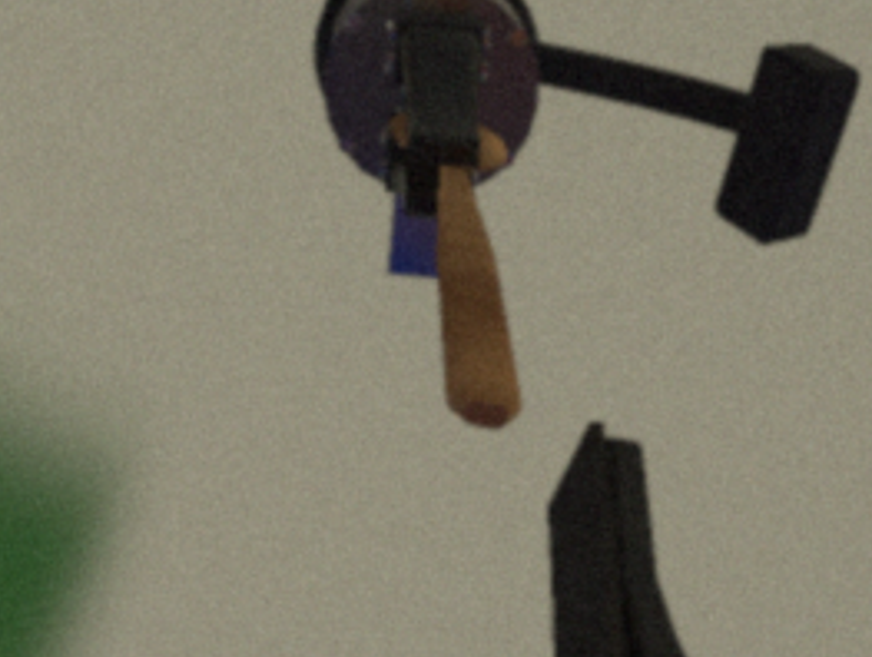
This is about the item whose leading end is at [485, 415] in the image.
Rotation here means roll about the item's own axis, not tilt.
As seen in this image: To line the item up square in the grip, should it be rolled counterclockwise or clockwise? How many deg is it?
Counterclockwise, 8 degrees
